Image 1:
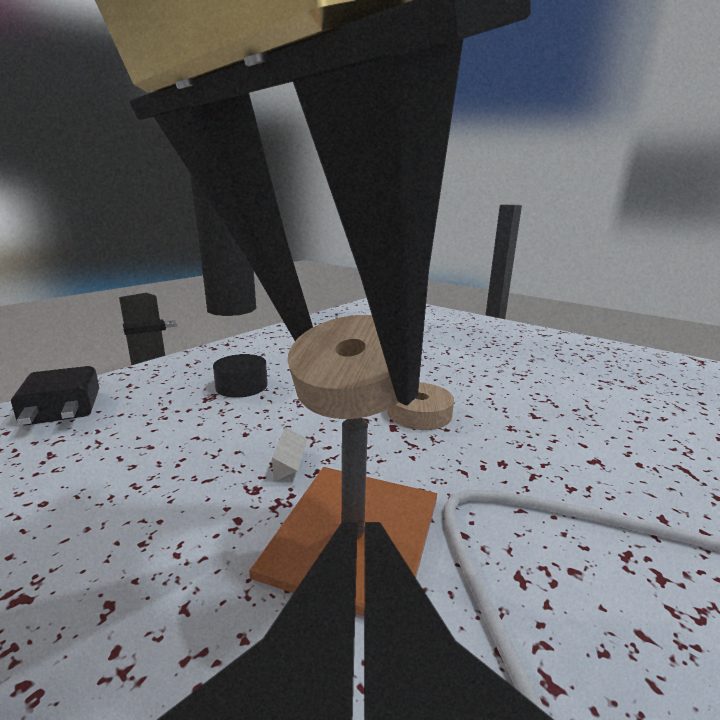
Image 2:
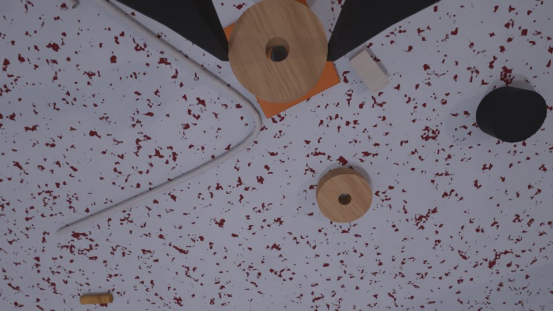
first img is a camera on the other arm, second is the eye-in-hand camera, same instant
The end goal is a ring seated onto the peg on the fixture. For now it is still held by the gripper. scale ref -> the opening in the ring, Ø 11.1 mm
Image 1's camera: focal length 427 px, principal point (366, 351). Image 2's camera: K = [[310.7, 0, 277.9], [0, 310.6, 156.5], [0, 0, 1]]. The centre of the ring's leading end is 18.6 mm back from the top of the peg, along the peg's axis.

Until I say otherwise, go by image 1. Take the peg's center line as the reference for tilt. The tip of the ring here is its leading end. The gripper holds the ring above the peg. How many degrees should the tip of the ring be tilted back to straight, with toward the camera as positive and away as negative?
+14°
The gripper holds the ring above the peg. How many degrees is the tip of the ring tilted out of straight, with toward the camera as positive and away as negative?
-14°
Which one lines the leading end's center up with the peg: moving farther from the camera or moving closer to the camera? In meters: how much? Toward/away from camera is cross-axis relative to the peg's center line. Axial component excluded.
0.000 m
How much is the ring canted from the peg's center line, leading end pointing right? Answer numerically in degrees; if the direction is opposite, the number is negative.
9
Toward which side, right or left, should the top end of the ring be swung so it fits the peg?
right
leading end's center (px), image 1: (355, 376)
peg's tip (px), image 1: (354, 420)
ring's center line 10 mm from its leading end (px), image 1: (351, 355)
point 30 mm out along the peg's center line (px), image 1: (356, 348)
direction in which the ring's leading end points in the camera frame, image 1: [0.12, 0.81, 0.57]
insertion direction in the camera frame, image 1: [-0.03, 0.93, 0.35]
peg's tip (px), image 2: (279, 55)
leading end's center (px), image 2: (279, 56)
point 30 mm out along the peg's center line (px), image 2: (279, 58)
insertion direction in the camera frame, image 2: [0.00, -0.35, 0.94]
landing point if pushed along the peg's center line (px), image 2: (279, 55)
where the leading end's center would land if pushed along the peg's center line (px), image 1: (354, 420)
